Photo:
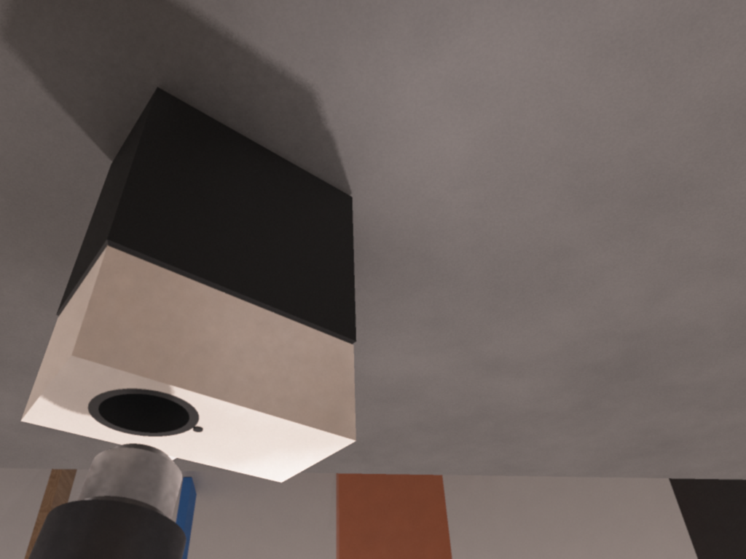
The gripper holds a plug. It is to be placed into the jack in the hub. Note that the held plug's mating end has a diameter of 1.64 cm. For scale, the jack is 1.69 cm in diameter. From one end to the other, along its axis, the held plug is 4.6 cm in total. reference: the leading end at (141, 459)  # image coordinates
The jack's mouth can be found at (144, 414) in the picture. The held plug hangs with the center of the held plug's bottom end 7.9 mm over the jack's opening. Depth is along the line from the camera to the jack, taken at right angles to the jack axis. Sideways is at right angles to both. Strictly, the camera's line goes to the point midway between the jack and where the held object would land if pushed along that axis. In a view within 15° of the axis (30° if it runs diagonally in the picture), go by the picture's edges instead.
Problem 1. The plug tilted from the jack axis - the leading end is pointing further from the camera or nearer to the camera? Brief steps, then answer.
Leading end at (141, 459)
10 mm back along its center line: (124, 510)
If it were straight, that would be at (130, 513)
The difference has a component of 2.3 px nearer to the camera
At about 1.79 px/mm, that's 2.3 / 1.79 = 1.3 mm
Its rear end leans asin(1.3 / 10) = 7° that way, so its leading end points further from the camera
So: further

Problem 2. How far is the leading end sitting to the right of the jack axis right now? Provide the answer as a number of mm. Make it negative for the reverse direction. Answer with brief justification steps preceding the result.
Leading end at (141, 459), jack at (144, 414)
Gap along the axis ≈ 7.9 mm
Pushed straight in, it lands at (149, 421)
Its miss has a component of 6.5 px to the right
Scale that way ≈ 5.36 px/mm
Offset = 6.5 / 5.36 = 1.2 mm
So: 1.2

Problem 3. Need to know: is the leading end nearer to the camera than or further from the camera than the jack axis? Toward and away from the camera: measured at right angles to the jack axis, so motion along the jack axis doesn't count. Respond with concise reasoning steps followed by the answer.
Leading end at (141, 459), jack at (144, 414)
Gap along the axis ≈ 7.9 mm
Pushed straight in, it lands at (149, 421)
Its miss has a component of 6.8 px further from the camera
Scale that way ≈ 2.23 px/mm
Offset = 6.8 / 2.23 = 3.0 mm
So: further

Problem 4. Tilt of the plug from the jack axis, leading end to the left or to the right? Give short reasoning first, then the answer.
Leading end at (141, 459)
10 mm back along its center line: (124, 510)
If it were straight, that would be at (130, 513)
The difference has a component of 6.1 px to the left
At about 5.92 px/mm, that's 6.1 / 5.92 = 1.0 mm
Its rear end leans asin(1.0 / 10) = 6° that way, so its leading end points to the right
So: right

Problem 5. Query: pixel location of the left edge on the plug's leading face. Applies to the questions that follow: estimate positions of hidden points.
(110, 453)

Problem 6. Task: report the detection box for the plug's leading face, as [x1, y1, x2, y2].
[110, 443, 172, 475]

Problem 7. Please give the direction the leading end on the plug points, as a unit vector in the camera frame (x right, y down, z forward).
[0.01, -0.67, 0.74]
